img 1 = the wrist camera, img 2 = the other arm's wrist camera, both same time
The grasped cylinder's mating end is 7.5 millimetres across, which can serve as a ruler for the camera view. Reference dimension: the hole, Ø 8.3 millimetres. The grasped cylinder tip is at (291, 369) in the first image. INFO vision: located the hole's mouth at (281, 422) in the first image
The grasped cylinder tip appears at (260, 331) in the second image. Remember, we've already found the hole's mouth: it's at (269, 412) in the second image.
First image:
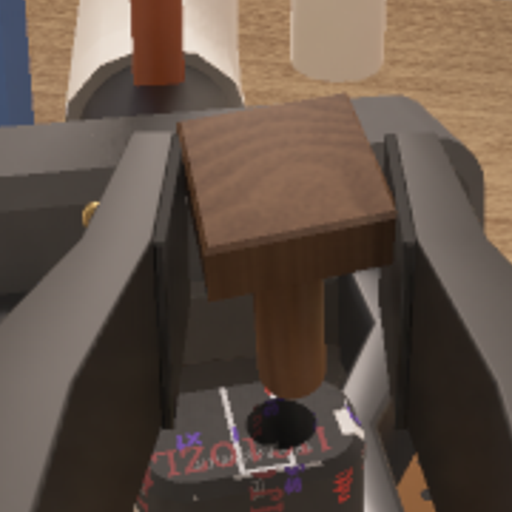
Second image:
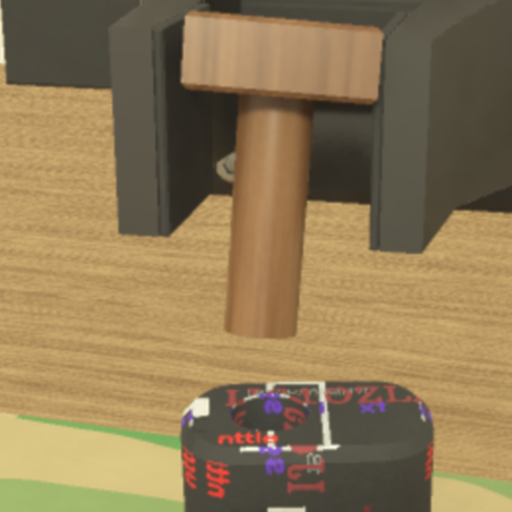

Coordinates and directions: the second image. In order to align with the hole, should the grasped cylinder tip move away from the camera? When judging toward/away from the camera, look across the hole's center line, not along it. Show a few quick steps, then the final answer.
The second image: tip at (260, 331), hole at (269, 412)
The first image: tip at (291, 369), hole at (281, 422)
Let g be the gap along the axis, d the offset away from the second image's camera, and s the offset to the right in the second image
s ≈ -0.8 mm
In the second image it looks 8.2 mm out along the axis: 0.88 g + 0.48 d = 8.2
In the first image it looks 5.4 mm out along the axis: 0.76 g - 0.64 d - 0.14 s = 5.4
Solving: g = 8.4 mm, d = 1.7 mm
So: No
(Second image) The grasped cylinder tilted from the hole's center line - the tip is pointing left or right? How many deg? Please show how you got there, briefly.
Tip at (260, 331)
30 mm back along its center line: (281, 30)
If it were straight, that would be at (253, 37)
The difference has a component of 29.3 px right
At about 10.54 px/mm, that's 29.3 / 10.54 = 2.8 mm
Its rear end leans asin(2.8 / 30) = 5° that way, so its tip points left
So: Left, 5 degrees
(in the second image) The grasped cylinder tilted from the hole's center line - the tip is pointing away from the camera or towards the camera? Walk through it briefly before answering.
If it were straight, the grasped cylinder would be seen about 65° from end-on
It's seen about 80° from end-on
Its rear end leans 80 - 65 = 15° away from the camera, so its tip points towards the camera
So: Towards
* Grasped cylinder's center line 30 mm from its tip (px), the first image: (282, 169)
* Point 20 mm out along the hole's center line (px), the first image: (281, 269)
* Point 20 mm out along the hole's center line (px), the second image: (266, 231)
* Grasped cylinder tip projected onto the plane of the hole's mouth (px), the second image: (262, 404)
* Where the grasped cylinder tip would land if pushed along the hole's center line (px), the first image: (291, 432)
